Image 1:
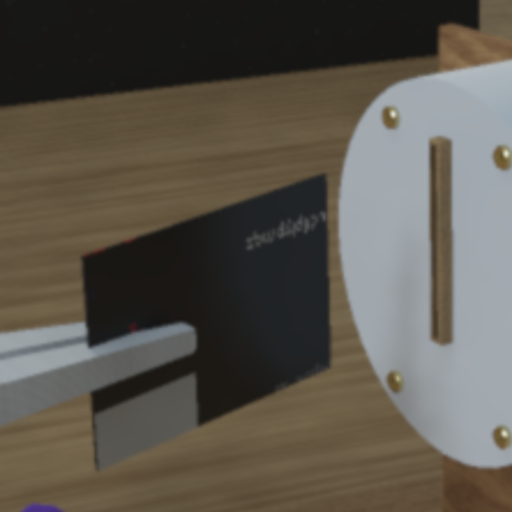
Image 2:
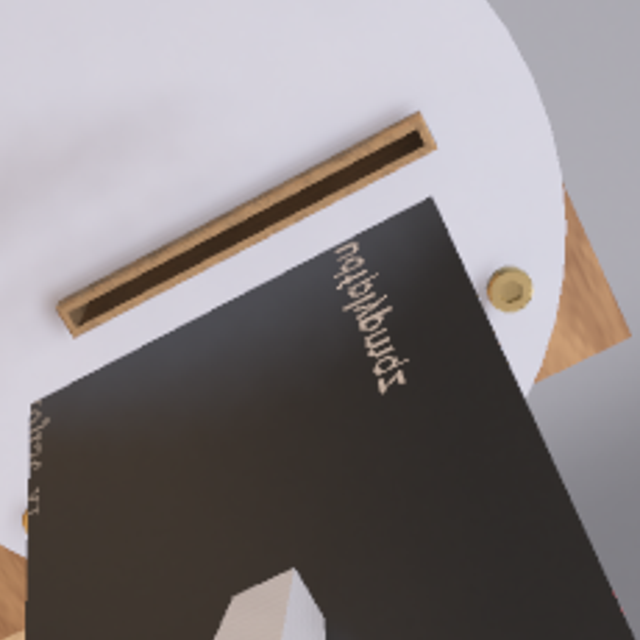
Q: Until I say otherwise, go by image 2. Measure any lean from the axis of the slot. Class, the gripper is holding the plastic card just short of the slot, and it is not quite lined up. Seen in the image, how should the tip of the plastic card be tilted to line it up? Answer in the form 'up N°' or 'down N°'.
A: down 14°

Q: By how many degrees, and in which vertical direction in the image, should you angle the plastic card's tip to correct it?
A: 14° down

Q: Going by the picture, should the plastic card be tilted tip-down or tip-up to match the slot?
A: tip-down

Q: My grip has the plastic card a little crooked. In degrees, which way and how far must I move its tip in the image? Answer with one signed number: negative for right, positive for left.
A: -8°

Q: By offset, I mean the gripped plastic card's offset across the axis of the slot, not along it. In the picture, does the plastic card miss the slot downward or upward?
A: It misses downward in the picture.

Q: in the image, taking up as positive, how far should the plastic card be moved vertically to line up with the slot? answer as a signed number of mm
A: +0.6 mm
